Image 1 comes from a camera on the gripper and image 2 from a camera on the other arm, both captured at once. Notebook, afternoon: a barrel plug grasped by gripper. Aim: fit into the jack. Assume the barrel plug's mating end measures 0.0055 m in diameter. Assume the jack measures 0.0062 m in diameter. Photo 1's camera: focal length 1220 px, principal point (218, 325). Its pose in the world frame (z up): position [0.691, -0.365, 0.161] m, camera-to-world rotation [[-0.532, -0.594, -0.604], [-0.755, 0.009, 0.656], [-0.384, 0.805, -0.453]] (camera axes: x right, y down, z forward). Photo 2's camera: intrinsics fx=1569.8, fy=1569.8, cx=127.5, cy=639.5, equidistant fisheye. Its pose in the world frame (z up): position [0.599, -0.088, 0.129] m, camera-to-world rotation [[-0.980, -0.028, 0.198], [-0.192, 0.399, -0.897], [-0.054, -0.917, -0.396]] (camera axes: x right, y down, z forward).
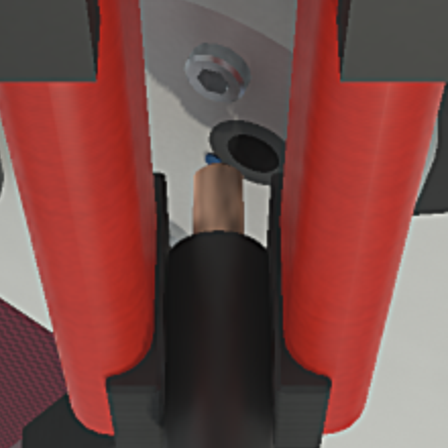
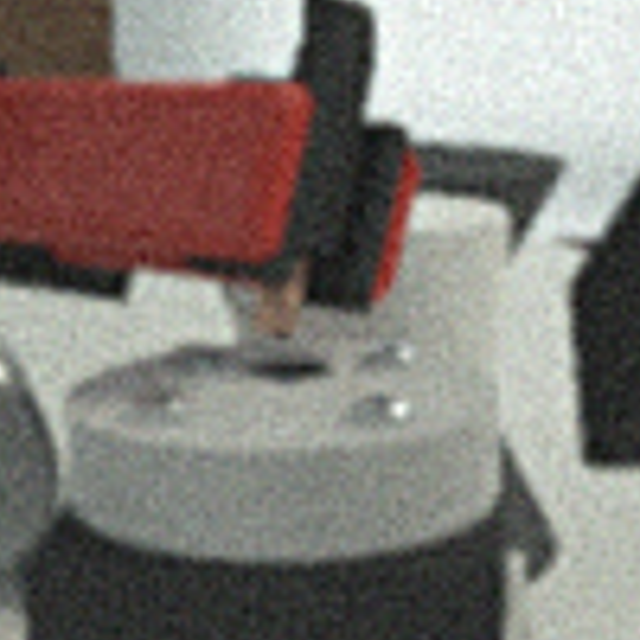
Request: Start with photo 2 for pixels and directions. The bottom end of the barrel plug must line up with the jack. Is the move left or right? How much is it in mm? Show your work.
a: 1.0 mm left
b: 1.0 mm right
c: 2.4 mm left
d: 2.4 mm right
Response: Leading end at (270, 334), jack at (290, 370)
Gap along the axis ≈ 4.8 mm
Pushed straight in, it lands at (271, 372)
Its miss has a component of 19.0 px left
Scale that way ≈ 8.03 px/mm
Offset = 19.0 / 8.03 = 2.4 mm
Final answer: d
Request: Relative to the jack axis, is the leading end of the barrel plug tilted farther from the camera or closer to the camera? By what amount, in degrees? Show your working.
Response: If it were straight, the barrel plug would be seen about 78° from end-on
It's seen about 94° from end-on
Its rear end leans 94 - 78 = 16° farther from the camera, so its leading end points closer to the camera
Final answer: closer, 16°
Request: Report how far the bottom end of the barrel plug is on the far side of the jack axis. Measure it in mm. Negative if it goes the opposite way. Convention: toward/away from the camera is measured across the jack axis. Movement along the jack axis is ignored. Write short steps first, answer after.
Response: Photo 2: leading end at (270, 334), jack at (290, 370)
Photo 1: leading end at (218, 173), jack at (253, 153)
Let g be the gap along the axis, d the offset away from photo 2's camera, and s the offset to the right in photo 2
s ≈ -2.4 mm
In photo 2 it looks 4.4 mm out along the axis: 0.97 g + 0.24 d = 4.4
In photo 1 it looks 3.6 mm out along the axis: 0.82 g - 0.47 d + 0.32 s = 3.6
Solving: g = 4.8 mm, d = -1.0 mm
Final answer: -1.0
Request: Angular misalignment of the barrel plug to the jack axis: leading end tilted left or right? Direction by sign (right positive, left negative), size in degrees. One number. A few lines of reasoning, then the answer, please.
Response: Leading end at (270, 334)
30 mm back along its center line: (325, 105)
If it were straight, that would be at (261, 92)
The difference has a component of 63.6 px right
At about 8.2 px/mm, that's 63.6 / 8.2 = 7.8 mm
Its rear end leans asin(7.8 / 30) = 15° that way, so its leading end points left
Final answer: -15
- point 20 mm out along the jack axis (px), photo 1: (182, 295)
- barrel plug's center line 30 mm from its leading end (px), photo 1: (218, 423)
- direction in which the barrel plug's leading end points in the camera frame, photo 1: [0.00, -0.87, 0.48]
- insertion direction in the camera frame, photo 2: [0.05, 0.92, 0.40]
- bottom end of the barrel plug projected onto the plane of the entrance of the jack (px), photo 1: (235, 140)
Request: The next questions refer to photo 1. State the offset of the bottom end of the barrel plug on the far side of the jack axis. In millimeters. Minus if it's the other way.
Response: -0.6
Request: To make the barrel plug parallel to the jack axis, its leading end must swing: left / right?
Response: right
